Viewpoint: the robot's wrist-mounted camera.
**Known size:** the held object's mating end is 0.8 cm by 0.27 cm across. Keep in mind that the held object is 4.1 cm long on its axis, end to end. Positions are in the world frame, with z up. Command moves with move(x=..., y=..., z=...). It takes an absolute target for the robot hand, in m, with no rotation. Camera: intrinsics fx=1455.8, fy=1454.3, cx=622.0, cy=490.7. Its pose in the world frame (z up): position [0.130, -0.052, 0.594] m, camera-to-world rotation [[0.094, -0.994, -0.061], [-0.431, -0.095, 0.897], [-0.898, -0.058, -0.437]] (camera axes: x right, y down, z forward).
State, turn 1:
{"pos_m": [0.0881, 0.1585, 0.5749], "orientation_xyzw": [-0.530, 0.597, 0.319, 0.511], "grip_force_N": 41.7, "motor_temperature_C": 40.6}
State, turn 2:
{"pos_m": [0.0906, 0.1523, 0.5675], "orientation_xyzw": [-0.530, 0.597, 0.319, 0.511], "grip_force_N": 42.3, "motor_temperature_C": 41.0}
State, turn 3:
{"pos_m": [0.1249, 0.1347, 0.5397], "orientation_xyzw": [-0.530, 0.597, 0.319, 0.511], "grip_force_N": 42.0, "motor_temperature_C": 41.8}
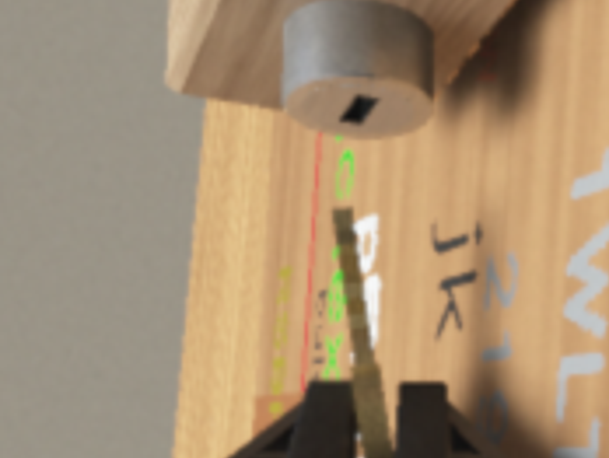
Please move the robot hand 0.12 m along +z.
move(x=0.1249, y=0.1347, z=0.6597)
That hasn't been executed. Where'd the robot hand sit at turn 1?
[0.0881, 0.1585, 0.5749]
